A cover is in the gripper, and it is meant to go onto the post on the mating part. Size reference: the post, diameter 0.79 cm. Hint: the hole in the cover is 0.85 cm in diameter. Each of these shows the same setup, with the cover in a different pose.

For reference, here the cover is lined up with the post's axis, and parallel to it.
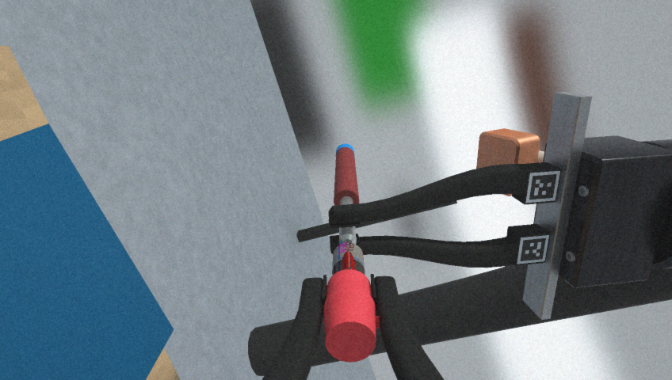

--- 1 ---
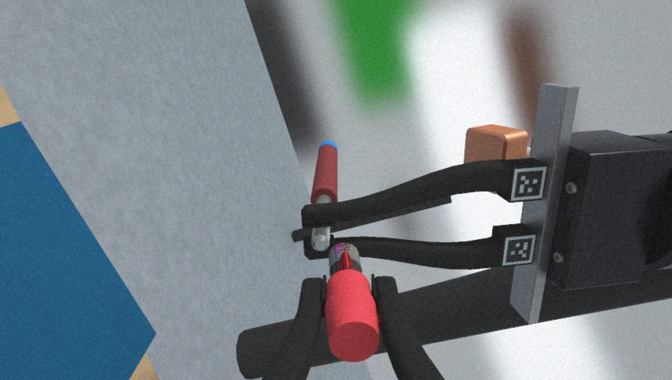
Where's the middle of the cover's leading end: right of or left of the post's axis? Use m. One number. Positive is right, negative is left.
0.0100

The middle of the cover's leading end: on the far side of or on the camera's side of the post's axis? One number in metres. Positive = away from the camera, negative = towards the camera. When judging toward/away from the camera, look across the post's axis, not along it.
0.0047

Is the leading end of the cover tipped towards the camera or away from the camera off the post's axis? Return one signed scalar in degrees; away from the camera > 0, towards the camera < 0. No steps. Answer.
0

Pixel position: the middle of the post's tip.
[320, 245]

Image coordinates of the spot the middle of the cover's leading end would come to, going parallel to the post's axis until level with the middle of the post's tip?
[343, 255]

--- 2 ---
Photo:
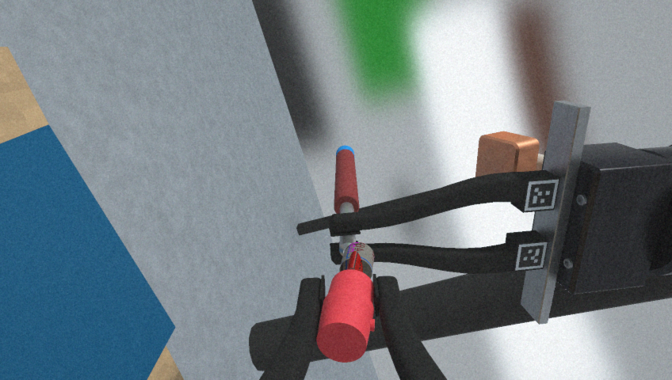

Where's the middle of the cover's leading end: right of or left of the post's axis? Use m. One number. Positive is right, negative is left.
0.0048

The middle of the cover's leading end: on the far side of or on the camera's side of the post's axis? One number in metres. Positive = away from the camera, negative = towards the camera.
-0.0051

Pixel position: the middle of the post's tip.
[347, 252]

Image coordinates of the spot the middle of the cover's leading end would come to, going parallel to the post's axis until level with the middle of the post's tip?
[358, 241]

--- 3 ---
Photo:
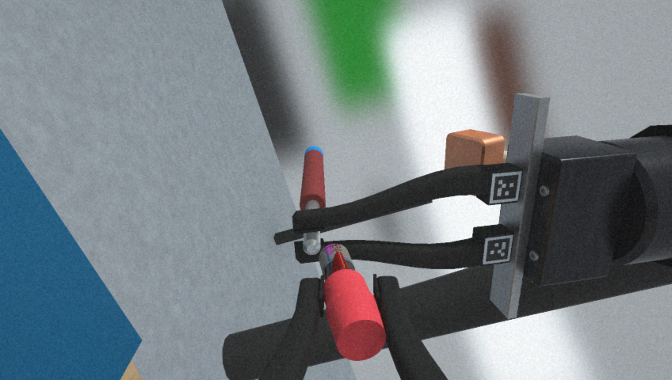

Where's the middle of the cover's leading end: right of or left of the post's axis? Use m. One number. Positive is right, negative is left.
0.0094

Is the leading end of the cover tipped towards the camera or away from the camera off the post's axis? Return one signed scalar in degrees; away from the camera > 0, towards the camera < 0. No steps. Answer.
0

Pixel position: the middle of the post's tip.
[311, 249]

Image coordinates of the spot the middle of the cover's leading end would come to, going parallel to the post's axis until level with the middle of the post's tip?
[333, 248]
